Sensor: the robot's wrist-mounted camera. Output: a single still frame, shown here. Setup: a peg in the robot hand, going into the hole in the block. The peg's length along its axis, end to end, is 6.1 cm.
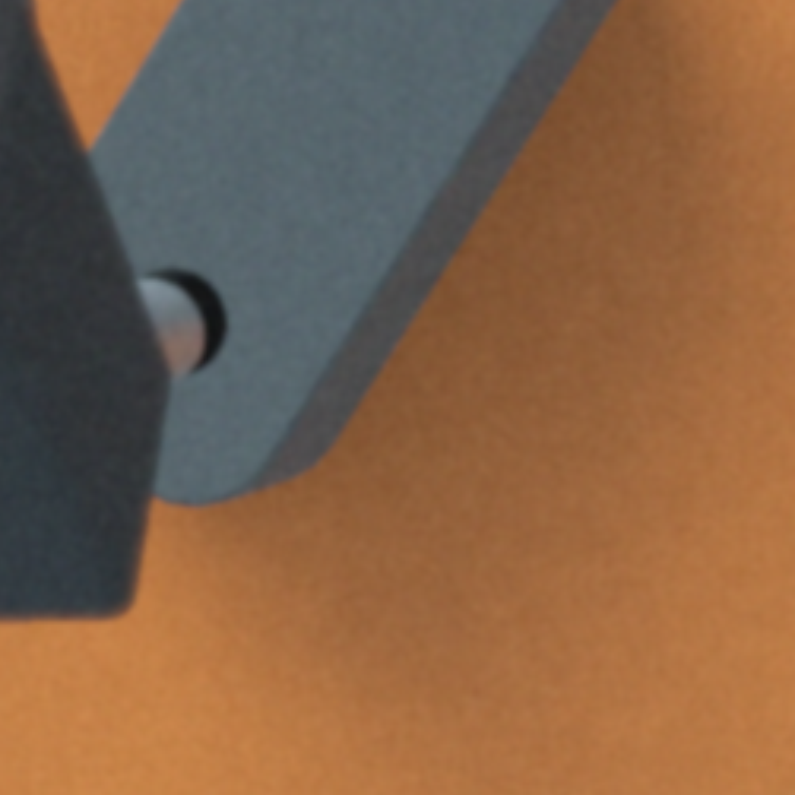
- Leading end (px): [150, 333]
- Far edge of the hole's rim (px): [121, 327]
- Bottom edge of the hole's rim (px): [181, 376]
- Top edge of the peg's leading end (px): [142, 280]
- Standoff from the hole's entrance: 22.9 mm
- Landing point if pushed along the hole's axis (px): [243, 323]

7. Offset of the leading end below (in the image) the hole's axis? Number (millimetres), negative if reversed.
0.6

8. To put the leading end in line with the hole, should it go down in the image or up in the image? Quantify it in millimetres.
0.6 mm up

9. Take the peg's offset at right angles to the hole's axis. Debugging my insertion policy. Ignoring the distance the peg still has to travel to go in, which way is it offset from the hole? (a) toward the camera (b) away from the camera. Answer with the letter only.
a

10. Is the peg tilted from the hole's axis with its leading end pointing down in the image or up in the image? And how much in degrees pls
Can't tell exactly from this view: probably between 10° up and 19° down. I'd look again from closer, or from another side.

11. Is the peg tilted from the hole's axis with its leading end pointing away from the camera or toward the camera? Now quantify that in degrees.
Unclear from this view: probably between 15° toward and 14° away. I'd look again from closer, or from another side.
